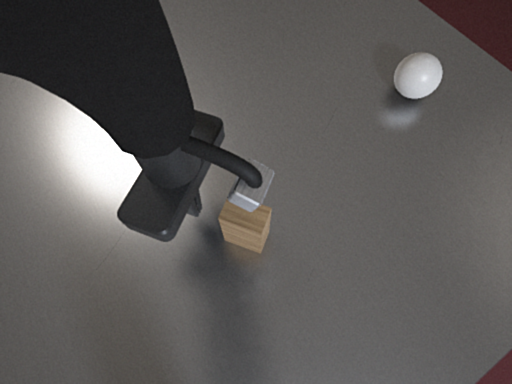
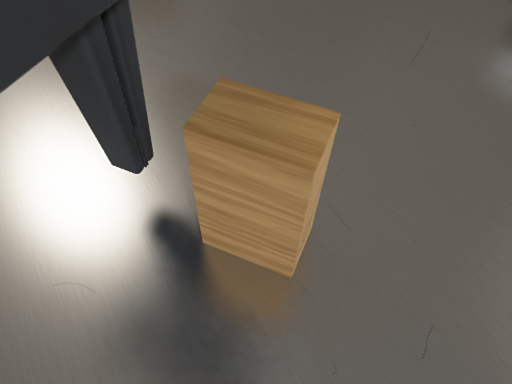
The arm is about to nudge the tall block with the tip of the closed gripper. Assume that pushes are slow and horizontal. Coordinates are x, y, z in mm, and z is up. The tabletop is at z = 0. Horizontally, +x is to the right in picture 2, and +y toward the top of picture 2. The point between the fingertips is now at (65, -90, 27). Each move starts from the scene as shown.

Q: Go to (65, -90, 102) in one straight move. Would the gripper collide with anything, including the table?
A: No.

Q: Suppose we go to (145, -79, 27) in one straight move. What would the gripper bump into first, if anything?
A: The tall block
